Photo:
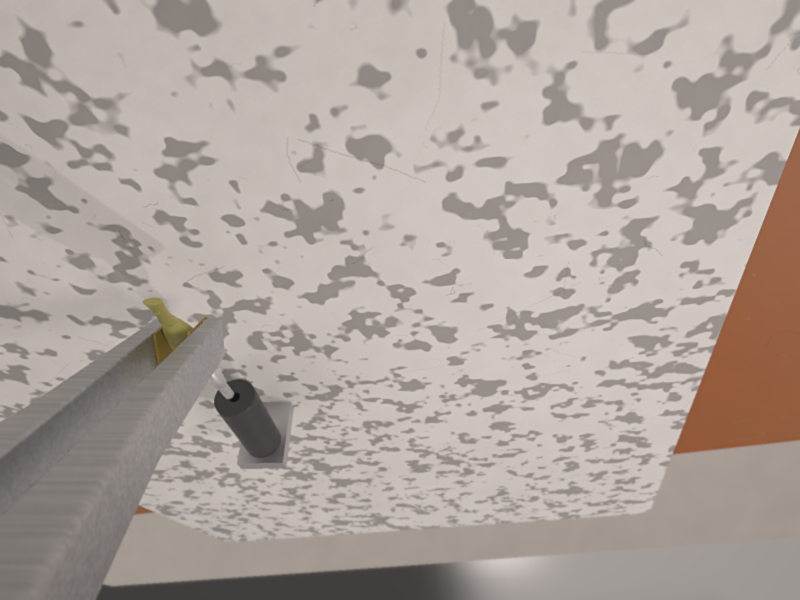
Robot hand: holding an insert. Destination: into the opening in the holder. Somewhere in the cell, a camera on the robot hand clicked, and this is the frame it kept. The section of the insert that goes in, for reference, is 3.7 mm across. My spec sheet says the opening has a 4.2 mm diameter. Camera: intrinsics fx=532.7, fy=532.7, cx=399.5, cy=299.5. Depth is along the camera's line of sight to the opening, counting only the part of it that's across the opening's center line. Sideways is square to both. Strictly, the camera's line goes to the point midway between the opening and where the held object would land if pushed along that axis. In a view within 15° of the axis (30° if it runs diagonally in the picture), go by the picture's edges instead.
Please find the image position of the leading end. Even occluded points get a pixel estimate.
x=229, y=394

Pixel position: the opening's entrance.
x=234, y=397

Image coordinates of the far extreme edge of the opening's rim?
x=232, y=393

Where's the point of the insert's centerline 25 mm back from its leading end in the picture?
x=207, y=367

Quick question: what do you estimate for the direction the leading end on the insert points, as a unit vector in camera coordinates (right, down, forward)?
[0.04, 0.53, 0.85]

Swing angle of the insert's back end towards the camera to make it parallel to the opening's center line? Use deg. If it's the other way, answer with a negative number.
-3.9

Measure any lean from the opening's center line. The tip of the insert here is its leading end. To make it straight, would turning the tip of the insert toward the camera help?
Yes

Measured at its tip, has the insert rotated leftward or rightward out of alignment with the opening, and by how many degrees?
Rightward, 2.5°

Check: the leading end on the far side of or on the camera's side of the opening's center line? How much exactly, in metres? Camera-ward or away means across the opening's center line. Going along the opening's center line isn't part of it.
0.0031 m to the camera's side

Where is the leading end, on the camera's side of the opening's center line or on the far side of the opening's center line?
camera's side

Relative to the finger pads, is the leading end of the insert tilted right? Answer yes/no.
yes
